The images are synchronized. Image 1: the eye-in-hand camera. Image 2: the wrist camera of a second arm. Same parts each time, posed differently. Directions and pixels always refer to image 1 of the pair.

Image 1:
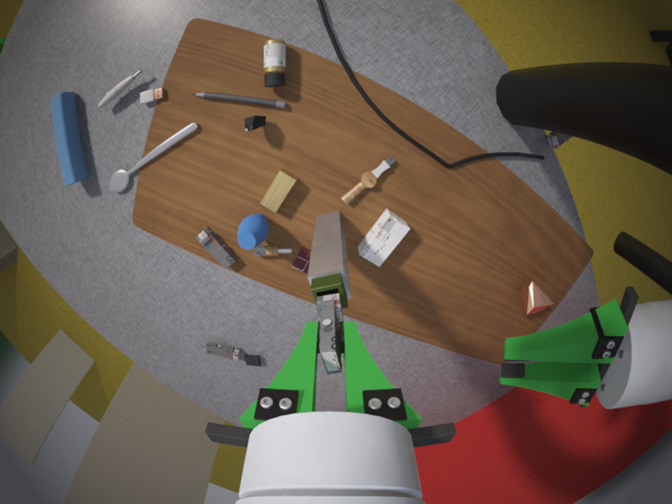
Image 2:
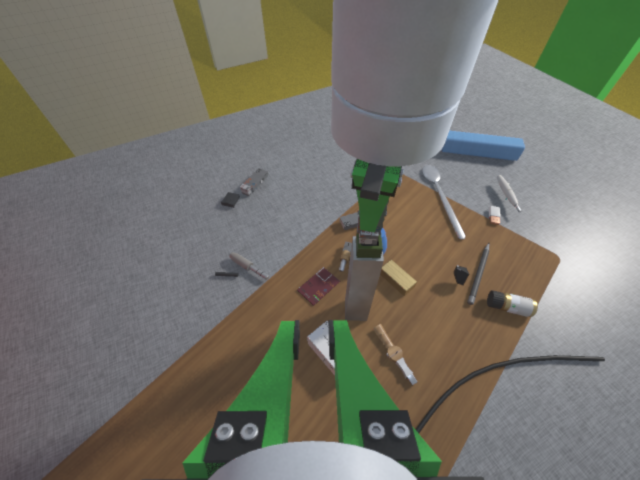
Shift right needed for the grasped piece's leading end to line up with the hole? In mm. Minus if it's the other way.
-0.4
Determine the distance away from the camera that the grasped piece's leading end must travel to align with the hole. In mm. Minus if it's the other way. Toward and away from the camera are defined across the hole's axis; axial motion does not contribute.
-1.9
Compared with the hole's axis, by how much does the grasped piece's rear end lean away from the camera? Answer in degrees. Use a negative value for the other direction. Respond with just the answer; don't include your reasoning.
-0.1
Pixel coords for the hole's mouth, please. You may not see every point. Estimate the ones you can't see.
(329, 299)
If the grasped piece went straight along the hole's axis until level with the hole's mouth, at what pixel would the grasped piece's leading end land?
(330, 301)

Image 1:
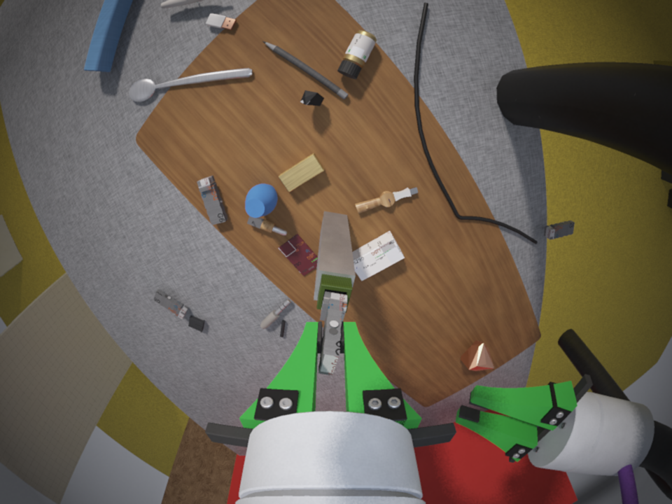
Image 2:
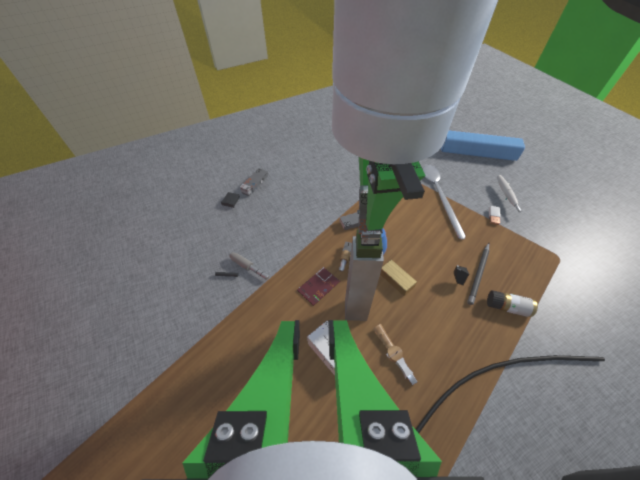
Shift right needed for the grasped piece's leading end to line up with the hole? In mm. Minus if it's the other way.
0.0
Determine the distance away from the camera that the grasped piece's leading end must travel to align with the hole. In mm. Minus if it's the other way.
0.1
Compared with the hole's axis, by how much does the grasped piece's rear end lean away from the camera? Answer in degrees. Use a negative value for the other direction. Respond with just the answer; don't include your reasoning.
3.7
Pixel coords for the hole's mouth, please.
(334, 299)
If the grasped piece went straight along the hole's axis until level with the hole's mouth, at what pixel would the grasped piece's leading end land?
(334, 299)

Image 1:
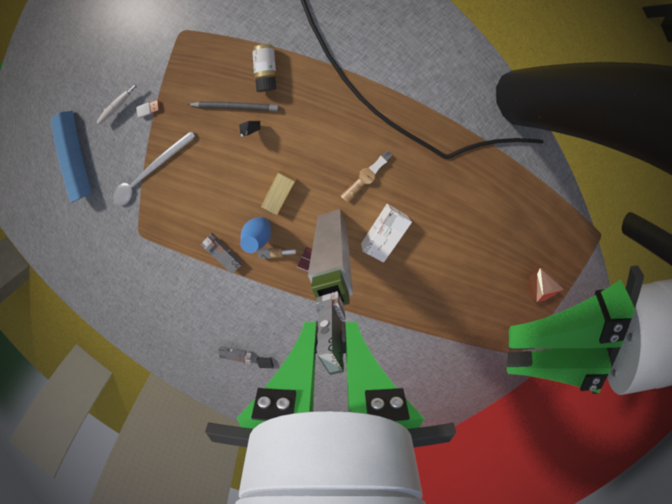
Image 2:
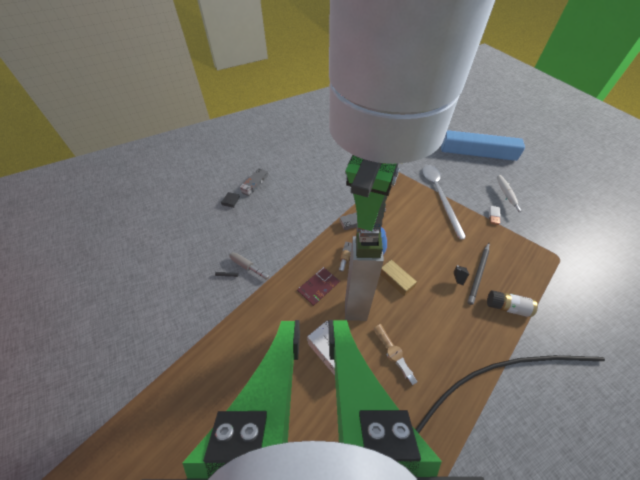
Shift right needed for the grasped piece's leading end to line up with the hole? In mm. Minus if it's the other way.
-0.2
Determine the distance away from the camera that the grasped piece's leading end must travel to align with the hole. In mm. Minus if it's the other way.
-2.1
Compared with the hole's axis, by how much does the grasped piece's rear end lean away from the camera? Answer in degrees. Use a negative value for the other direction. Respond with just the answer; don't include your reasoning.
1.9
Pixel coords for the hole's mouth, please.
(330, 296)
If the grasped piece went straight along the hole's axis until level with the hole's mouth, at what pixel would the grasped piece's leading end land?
(330, 298)

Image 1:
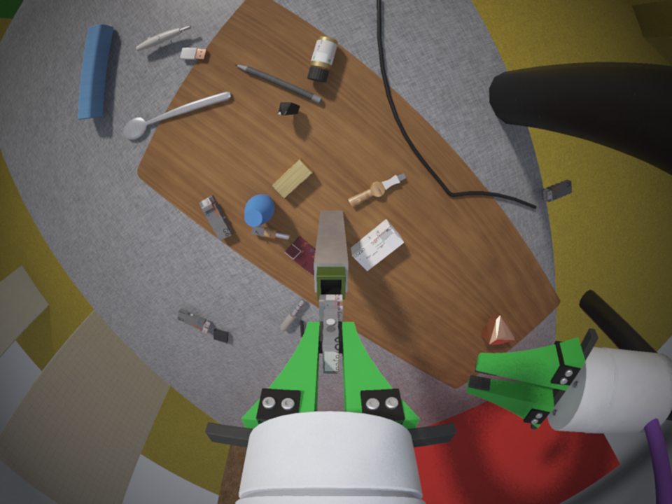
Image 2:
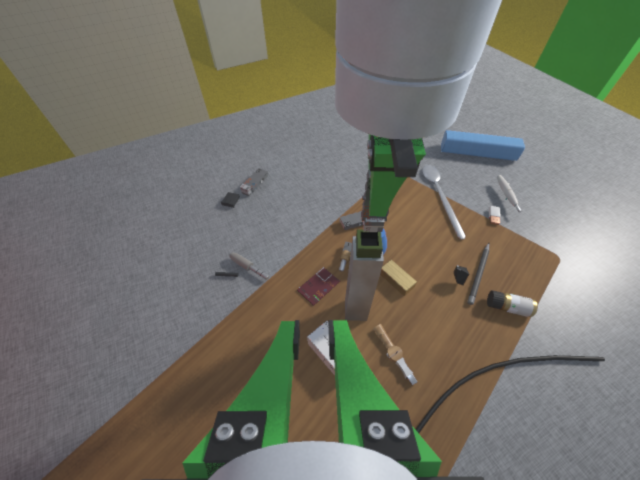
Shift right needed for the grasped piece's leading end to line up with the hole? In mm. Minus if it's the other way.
0.0
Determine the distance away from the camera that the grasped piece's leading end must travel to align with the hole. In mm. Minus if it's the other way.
0.0
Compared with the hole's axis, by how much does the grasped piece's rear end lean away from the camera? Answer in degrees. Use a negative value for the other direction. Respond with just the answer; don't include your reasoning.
0.0
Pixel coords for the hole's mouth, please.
(331, 288)
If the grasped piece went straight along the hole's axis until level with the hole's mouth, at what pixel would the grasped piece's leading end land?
(331, 288)
